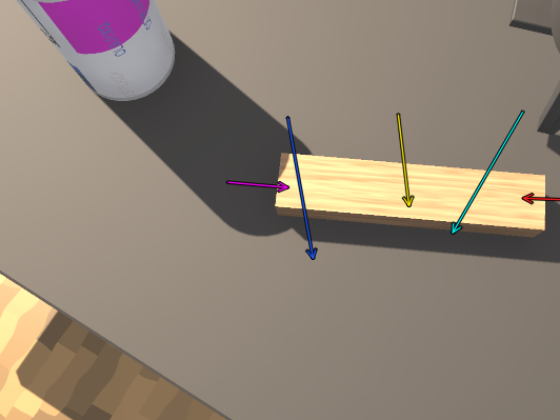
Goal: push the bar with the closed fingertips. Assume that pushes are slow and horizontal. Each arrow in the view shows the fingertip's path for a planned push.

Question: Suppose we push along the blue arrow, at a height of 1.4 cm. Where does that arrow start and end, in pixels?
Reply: From (287, 117) to (312, 258)

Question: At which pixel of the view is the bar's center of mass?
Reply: (408, 195)

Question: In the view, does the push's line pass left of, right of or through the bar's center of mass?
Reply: Left of it

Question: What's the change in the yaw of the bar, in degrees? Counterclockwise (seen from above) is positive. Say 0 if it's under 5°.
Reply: 38
